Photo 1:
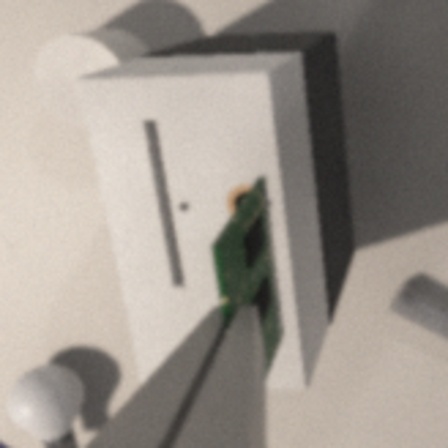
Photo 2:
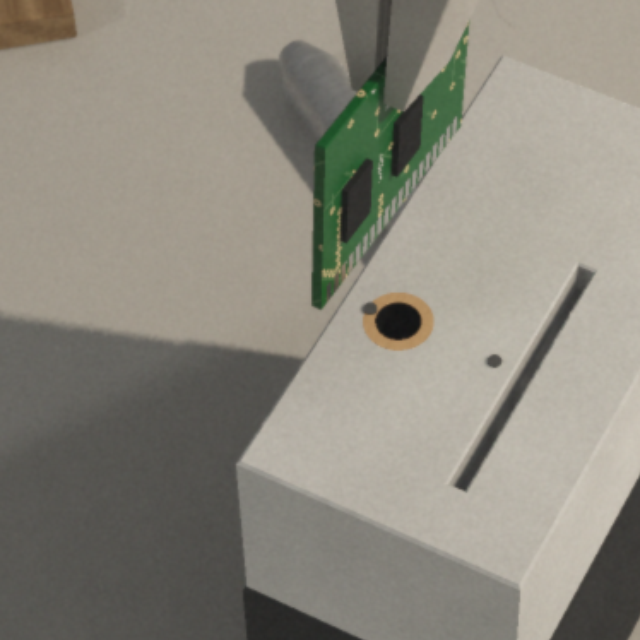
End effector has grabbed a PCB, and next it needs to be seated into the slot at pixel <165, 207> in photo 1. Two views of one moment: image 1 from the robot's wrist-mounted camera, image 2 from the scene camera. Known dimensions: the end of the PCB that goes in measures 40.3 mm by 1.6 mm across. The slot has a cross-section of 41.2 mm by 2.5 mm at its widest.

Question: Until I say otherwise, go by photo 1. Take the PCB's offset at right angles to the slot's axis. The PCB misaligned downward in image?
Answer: Yes
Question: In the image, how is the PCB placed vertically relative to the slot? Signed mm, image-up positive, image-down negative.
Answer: -9.2 mm
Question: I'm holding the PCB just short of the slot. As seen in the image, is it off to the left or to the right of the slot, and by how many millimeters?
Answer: To the right, 26.6 mm
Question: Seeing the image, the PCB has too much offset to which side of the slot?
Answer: The right
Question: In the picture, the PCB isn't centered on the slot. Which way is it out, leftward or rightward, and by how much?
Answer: Rightward, 26.6 mm
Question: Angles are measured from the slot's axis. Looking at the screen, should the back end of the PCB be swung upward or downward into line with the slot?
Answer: upward
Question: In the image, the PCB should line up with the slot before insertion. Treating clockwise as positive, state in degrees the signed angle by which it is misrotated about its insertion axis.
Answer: +2°
